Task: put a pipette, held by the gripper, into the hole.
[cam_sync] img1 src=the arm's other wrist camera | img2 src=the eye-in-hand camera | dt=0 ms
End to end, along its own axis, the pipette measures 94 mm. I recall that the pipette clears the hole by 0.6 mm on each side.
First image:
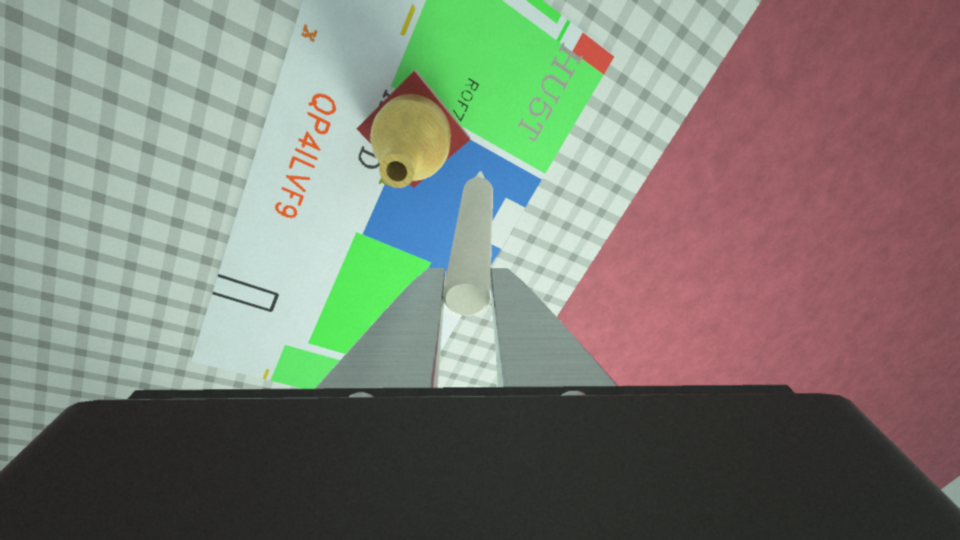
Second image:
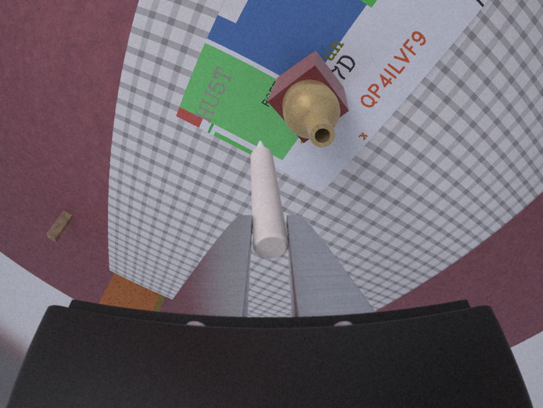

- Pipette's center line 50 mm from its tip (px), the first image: (474, 222)
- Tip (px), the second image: (260, 142)

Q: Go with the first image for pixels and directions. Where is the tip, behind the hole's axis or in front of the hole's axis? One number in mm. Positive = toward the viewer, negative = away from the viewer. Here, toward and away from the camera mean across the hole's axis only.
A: 11.0

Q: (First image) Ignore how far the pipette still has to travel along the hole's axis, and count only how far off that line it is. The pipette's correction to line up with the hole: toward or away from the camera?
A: Away
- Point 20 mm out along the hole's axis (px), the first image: (389, 186)
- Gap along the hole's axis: 7.4 mm
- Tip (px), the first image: (480, 173)
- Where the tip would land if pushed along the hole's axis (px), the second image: (260, 137)
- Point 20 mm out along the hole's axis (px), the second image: (327, 148)

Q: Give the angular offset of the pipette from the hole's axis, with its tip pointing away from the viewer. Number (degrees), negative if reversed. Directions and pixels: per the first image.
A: -1

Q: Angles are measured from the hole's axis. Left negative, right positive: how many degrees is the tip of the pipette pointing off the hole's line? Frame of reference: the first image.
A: 4°
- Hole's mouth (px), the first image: (396, 171)
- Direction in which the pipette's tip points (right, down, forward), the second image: [-0.07, -0.57, 0.82]
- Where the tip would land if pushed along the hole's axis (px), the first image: (479, 168)
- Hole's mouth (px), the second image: (322, 135)
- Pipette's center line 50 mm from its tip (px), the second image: (264, 183)
